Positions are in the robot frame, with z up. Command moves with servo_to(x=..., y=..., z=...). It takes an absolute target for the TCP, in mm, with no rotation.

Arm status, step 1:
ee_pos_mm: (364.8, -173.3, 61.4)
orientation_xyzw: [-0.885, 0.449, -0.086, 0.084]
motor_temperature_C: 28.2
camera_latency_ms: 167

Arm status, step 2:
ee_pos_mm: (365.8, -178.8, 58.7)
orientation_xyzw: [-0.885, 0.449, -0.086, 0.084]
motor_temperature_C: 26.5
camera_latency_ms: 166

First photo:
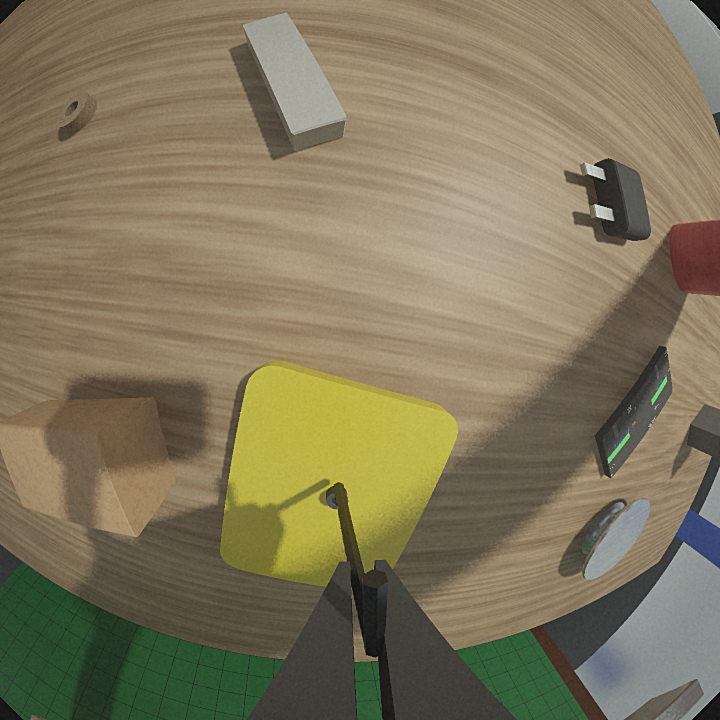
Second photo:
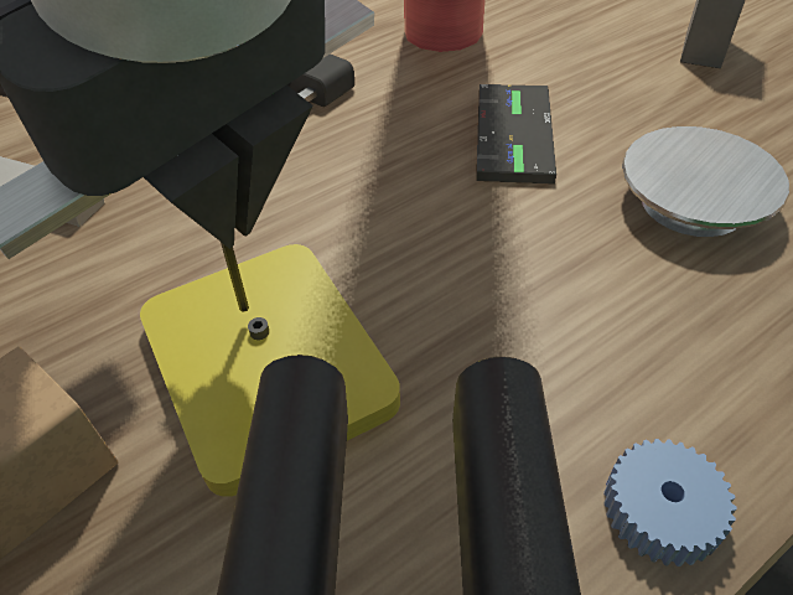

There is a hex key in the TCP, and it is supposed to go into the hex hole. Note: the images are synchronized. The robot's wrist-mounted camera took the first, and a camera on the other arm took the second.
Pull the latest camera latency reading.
166 ms
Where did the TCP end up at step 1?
(364.8, -173.3, 61.4)
